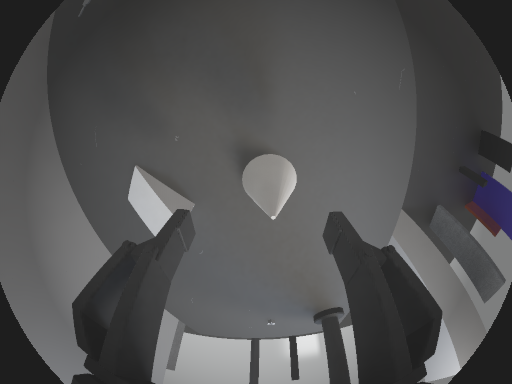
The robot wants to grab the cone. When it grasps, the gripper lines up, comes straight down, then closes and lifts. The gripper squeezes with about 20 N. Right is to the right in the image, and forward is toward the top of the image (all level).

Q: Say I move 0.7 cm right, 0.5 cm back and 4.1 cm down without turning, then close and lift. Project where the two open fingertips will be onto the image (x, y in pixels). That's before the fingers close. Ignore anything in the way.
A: (218, 196) and (317, 198)

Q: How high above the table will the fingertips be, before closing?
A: 4.2 cm

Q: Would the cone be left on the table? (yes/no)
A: no

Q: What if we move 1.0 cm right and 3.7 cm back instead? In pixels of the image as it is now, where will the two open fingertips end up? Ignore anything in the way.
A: (216, 261) and (325, 260)

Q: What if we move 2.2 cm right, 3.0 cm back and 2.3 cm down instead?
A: (234, 234) and (332, 233)

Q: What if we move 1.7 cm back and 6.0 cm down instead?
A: (217, 197) and (302, 199)

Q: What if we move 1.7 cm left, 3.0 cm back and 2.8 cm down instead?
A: (192, 228) and (287, 231)
